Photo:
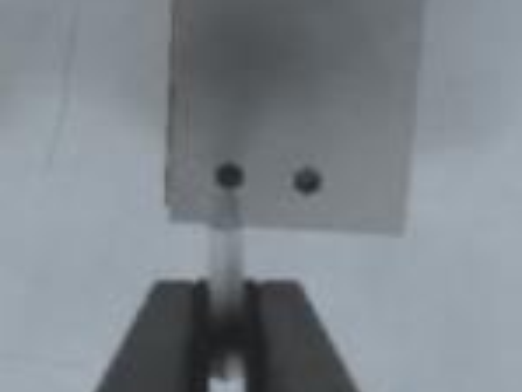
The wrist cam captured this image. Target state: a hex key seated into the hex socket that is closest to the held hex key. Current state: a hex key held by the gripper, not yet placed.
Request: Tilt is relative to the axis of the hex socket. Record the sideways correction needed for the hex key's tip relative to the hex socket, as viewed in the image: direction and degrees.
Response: Right, 2°
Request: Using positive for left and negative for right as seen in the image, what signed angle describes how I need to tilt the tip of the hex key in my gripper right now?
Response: -2°
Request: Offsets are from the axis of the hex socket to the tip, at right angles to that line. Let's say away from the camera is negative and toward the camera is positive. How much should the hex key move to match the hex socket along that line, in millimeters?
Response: +2.4 mm
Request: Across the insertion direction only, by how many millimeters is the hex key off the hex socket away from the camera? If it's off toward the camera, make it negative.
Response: +2.4 mm
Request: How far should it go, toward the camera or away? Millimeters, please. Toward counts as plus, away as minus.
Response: +2.4 mm
